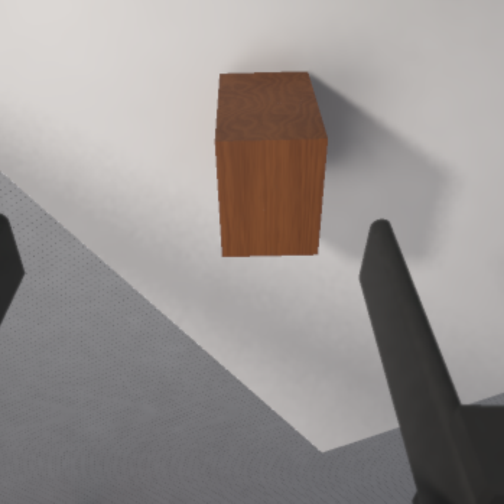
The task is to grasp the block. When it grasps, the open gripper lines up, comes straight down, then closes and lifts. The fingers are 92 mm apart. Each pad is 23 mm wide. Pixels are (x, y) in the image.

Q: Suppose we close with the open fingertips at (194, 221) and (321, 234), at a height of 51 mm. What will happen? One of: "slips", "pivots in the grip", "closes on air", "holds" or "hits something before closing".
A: slips
